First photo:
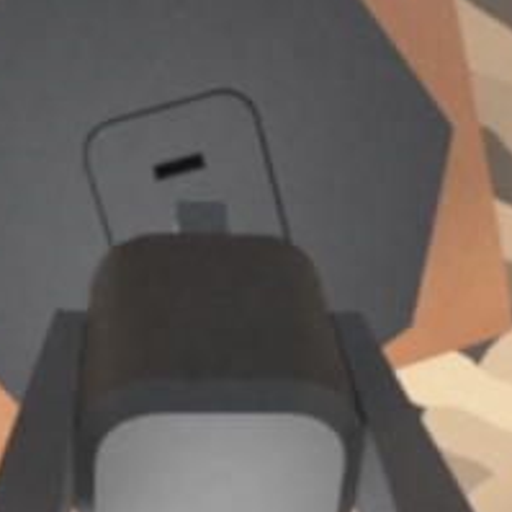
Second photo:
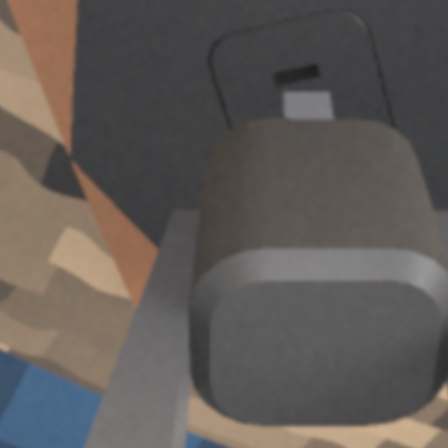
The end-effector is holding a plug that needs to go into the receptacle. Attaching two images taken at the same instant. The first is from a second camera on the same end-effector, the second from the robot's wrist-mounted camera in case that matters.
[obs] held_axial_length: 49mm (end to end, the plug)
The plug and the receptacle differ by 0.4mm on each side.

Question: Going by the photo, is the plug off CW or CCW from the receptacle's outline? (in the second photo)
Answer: It's off 16° CW.

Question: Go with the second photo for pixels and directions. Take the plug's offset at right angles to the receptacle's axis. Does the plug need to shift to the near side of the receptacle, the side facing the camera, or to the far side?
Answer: far

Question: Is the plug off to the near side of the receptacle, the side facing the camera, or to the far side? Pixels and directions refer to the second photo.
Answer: near

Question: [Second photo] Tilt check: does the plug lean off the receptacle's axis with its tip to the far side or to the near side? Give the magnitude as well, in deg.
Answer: 4° to the far side

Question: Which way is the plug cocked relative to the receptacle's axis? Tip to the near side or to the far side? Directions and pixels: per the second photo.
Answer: far side

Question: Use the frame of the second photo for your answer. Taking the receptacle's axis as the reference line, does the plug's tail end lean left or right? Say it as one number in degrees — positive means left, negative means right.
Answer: -3

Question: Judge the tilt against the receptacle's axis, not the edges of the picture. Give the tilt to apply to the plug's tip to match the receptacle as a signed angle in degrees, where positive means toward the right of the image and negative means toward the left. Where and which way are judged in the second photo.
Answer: +3°
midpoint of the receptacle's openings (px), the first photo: [190, 207]
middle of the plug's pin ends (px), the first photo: [198, 248]
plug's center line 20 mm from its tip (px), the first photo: [204, 328]
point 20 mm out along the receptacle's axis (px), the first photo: [203, 265]
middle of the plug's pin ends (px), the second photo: [305, 136]
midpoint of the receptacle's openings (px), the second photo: [306, 110]
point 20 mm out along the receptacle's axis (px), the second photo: [305, 182]
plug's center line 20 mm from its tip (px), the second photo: [311, 207]
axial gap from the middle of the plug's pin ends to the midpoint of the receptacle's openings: 0.0106 m
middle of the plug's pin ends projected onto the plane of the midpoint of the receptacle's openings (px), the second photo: [305, 100]
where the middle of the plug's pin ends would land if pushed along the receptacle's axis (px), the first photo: [191, 219]
